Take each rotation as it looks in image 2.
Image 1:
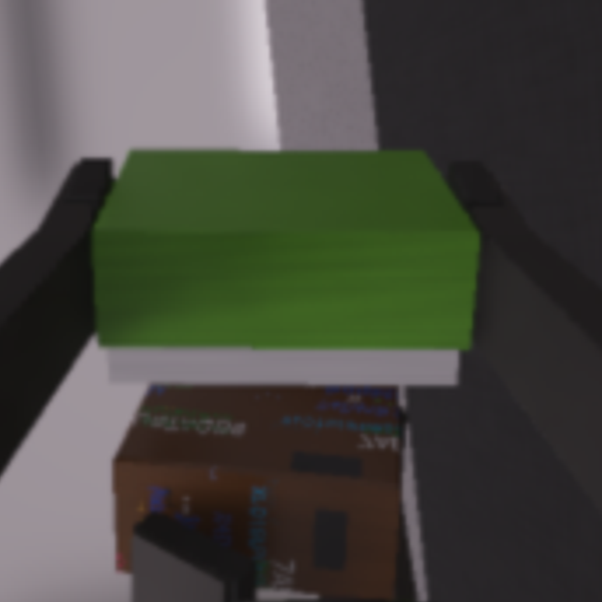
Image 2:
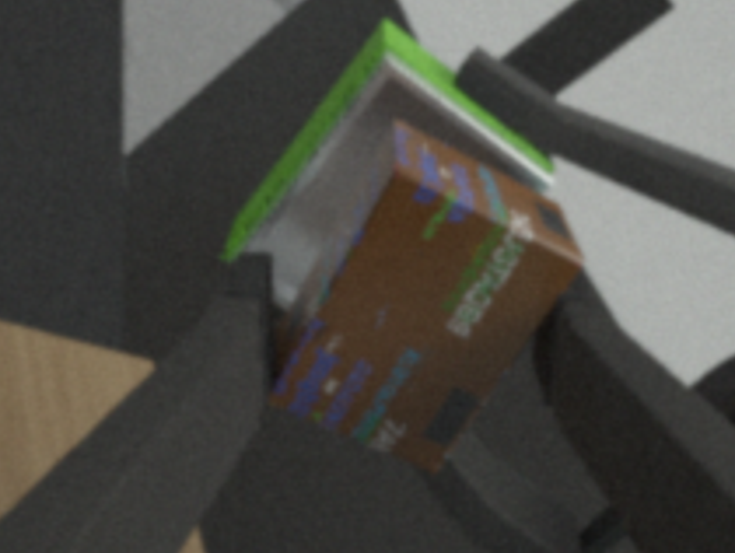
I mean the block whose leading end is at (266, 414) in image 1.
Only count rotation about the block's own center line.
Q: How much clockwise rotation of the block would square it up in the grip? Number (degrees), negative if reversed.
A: -27.3
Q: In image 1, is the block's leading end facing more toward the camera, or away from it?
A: Toward
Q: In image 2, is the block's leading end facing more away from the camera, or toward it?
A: Away
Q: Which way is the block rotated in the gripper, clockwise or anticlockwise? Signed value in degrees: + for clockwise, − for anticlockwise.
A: 27.3
